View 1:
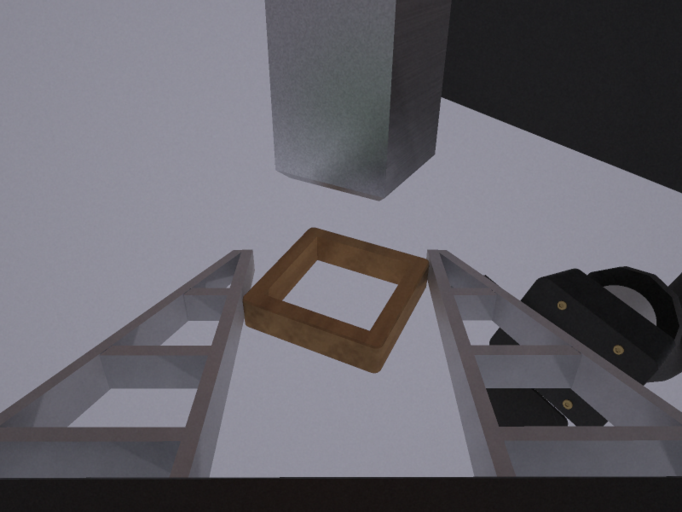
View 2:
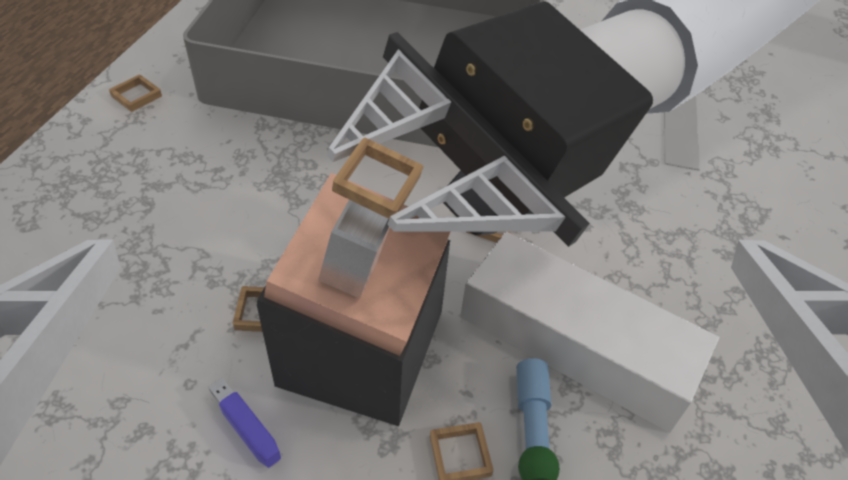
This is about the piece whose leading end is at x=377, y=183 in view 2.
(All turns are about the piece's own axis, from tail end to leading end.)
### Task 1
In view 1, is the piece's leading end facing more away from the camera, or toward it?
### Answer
Toward

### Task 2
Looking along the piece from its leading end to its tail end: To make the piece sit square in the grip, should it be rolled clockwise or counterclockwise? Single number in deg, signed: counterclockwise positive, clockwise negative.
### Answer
+26

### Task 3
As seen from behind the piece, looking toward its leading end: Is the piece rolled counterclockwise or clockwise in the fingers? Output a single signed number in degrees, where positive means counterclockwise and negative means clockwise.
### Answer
+26
